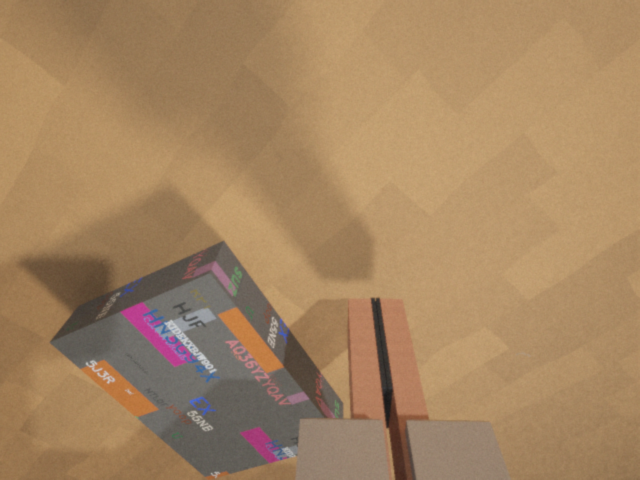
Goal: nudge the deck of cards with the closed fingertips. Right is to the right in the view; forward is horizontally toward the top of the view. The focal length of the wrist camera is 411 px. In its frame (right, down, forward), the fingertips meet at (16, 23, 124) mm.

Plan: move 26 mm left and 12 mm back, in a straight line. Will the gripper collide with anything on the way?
Yes

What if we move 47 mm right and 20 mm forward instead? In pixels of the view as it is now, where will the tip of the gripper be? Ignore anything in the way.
(553, 264)

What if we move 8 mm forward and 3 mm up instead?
(376, 303)
